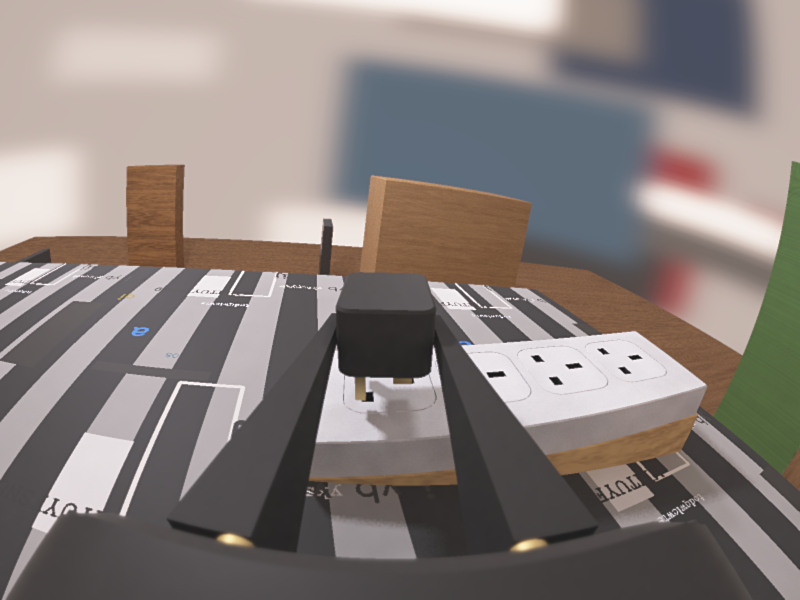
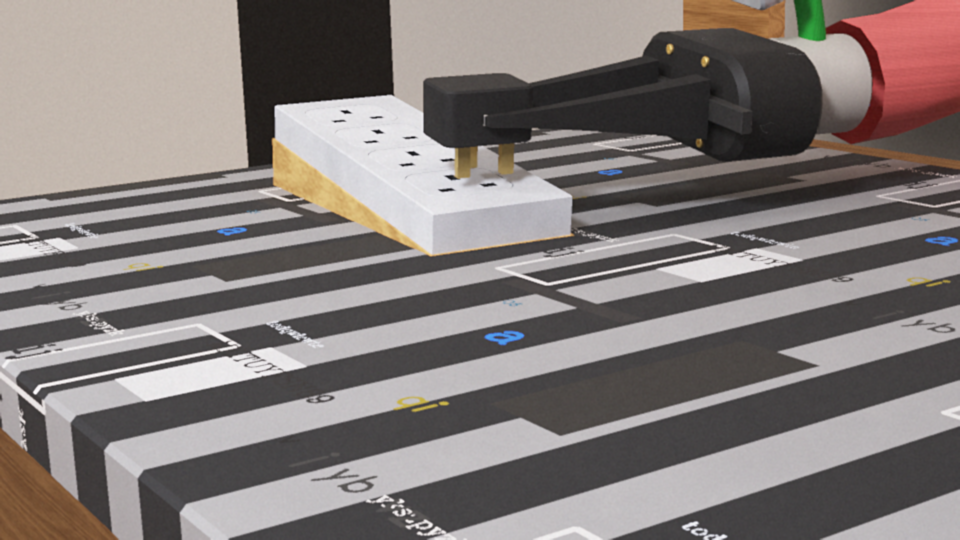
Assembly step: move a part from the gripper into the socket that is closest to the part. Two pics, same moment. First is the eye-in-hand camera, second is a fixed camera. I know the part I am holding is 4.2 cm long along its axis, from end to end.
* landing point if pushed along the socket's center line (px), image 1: (384, 392)
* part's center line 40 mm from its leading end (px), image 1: (386, 294)
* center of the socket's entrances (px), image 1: (387, 381)
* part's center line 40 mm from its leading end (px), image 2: (477, 87)
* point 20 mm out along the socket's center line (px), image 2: (459, 140)
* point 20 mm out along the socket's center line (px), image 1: (387, 343)
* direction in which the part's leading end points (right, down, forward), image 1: [-0.03, 0.94, 0.35]
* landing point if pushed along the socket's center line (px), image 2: (476, 181)
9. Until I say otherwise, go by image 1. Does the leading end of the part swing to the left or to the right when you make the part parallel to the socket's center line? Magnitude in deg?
right, 1.5°
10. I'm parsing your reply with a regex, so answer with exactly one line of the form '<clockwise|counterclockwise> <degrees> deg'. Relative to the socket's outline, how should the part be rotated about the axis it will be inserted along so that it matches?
counterclockwise 4.4 deg
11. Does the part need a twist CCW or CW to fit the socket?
It needs a 4.4° twist CCW.
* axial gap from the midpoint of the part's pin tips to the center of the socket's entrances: 5.3 mm
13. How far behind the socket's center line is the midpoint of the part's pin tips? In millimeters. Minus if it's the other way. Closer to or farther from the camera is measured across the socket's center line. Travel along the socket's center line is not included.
-8.2
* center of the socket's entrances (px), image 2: (458, 181)
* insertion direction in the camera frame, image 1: [0.00, 0.94, 0.35]
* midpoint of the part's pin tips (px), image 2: (476, 170)
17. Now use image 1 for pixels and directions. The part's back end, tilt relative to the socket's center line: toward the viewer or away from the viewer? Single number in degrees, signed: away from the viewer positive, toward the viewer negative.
0.1
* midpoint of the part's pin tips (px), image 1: (384, 382)
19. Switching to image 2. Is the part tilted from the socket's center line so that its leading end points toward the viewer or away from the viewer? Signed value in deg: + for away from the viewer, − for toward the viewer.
-1.3
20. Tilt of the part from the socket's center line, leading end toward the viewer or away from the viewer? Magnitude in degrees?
toward, 1.3°
